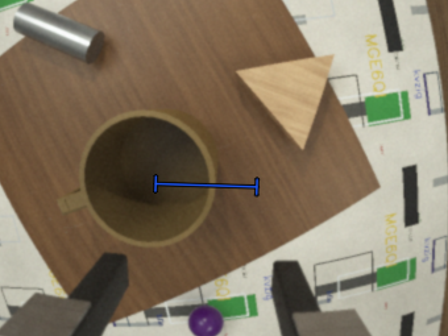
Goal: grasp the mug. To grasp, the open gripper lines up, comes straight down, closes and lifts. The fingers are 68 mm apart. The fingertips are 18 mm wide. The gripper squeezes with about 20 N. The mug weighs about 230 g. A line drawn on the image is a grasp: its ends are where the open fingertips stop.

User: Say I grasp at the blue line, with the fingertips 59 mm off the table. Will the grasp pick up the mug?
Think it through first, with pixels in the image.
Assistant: Open fingertips: [155, 183] and [256, 186]
Way in: clear.
The fingers overlap it by 26 mm from their tips.
Width at the pads: 6 mm
Once gripped, the pads press on it head-on.
Weight: about 230 g
Center of mass: [152, 169], 46 mm horizontally from the middle of where it's gripped
The pads can hold that.
Answer: Yes.
